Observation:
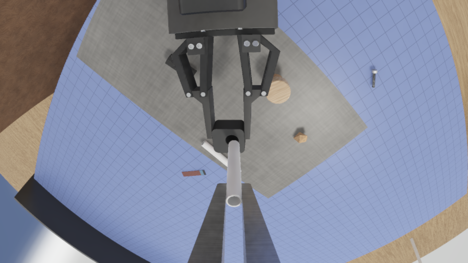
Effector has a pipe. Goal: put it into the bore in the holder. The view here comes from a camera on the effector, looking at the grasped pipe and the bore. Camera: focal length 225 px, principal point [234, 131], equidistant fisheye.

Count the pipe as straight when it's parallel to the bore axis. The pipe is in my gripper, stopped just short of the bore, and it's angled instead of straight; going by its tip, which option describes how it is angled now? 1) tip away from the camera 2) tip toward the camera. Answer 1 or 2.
1
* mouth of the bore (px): [232, 140]
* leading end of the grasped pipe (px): [234, 145]
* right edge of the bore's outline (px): [238, 141]
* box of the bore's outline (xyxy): [225, 135, 238, 145]
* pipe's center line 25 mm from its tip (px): [234, 157]
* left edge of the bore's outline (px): [225, 139]
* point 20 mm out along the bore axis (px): [230, 152]
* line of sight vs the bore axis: 36°
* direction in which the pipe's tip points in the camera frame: [0.00, -0.39, 0.92]
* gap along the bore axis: 9.2 mm
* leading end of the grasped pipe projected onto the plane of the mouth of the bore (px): [234, 140]
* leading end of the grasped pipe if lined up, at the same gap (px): [231, 145]
